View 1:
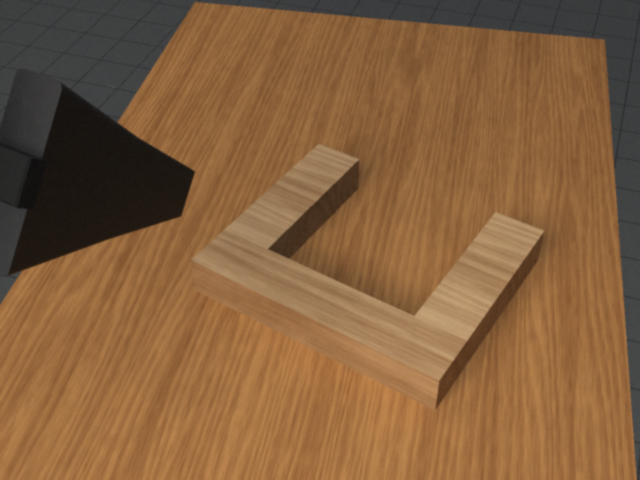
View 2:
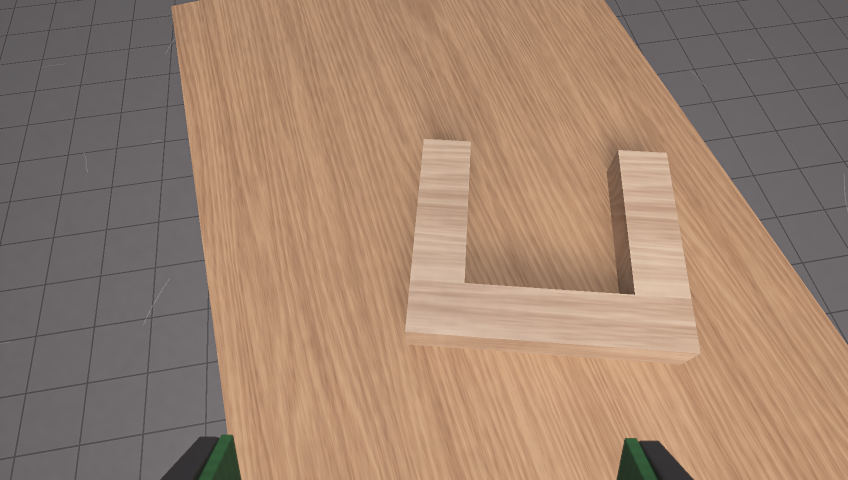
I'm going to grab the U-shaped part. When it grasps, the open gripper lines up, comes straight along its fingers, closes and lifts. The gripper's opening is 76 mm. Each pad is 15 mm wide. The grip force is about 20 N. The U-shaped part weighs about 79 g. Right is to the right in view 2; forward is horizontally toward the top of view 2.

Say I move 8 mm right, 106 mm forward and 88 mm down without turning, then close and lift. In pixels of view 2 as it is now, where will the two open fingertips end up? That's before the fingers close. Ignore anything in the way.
(359, 218) and (529, 219)

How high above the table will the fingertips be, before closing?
32 mm

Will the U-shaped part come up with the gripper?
No.
